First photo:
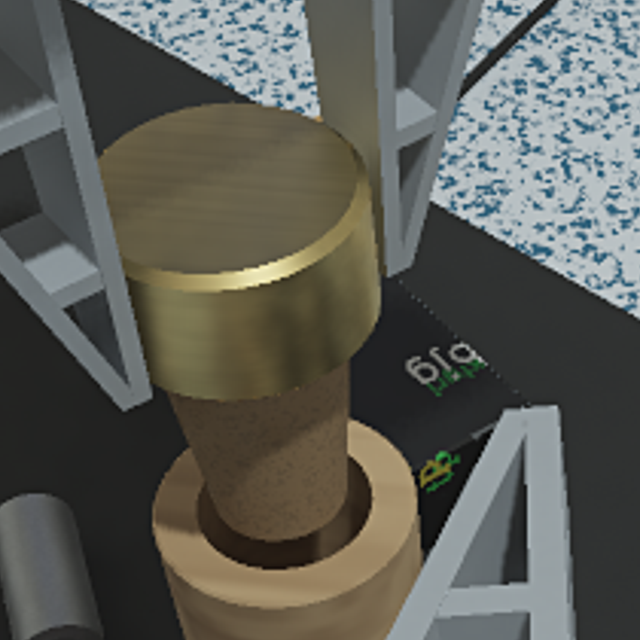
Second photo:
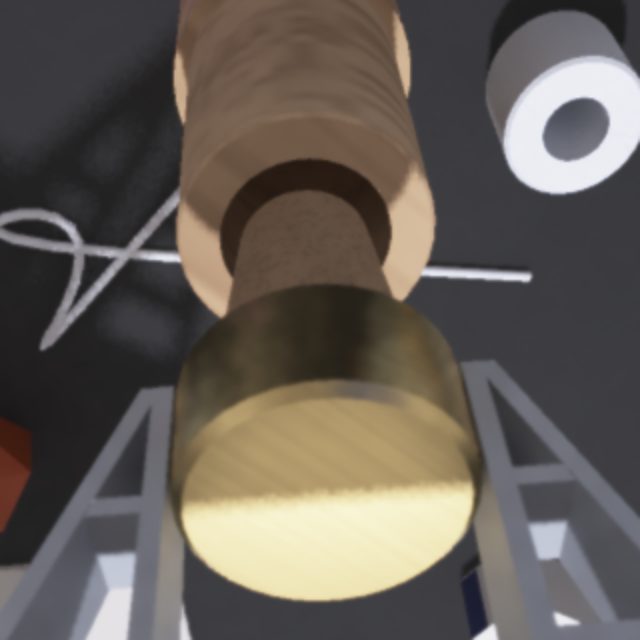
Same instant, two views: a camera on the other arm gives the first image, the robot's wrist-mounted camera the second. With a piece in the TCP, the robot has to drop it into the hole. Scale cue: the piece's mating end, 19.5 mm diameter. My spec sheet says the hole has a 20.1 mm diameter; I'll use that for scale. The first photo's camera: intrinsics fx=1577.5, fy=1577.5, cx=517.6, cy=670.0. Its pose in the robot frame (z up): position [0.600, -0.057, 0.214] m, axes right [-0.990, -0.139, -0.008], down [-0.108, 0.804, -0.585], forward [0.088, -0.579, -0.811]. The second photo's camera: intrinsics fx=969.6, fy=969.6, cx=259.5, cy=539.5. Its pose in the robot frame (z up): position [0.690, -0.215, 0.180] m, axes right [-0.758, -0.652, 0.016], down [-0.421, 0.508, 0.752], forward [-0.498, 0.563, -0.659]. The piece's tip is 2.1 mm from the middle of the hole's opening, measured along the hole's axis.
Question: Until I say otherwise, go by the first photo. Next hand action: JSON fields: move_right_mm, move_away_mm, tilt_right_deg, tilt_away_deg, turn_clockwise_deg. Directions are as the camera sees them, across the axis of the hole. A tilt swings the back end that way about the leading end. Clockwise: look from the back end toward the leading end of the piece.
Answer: {"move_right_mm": 0.2, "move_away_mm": 0.1, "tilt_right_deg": 0, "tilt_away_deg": 0, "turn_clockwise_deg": 0}
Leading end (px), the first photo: (280, 490)
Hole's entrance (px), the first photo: (284, 501)
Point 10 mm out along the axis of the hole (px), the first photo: (272, 440)
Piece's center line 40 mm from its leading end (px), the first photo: (222, 195)
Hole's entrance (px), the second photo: (305, 240)
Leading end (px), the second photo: (304, 250)
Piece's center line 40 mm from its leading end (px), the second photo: (325, 500)
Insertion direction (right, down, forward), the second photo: [-0.02, -0.75, 0.66]
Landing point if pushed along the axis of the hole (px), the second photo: (303, 240)
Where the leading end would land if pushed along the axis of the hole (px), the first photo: (283, 502)
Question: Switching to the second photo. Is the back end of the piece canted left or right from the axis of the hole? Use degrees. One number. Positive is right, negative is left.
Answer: 0
